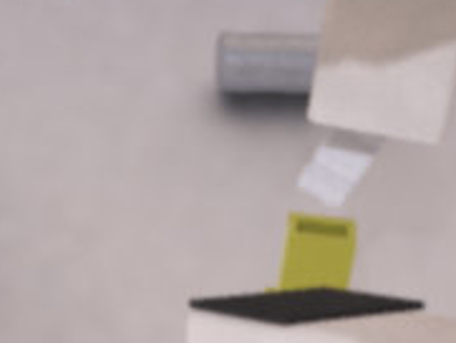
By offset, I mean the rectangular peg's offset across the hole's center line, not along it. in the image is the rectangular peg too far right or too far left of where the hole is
too far left

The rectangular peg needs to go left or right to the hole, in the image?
Right

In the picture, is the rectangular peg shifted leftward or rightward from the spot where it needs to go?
It's shifted leftward.

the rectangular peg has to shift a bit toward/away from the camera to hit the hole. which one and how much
toward, 1.6 mm

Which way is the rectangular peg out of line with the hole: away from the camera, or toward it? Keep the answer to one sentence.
It is out of line away from the camera.

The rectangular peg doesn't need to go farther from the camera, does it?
No, it doesn't.

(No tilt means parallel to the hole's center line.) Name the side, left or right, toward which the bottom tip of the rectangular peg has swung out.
left

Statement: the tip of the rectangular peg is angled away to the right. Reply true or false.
false

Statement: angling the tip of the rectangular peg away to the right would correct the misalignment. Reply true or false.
true
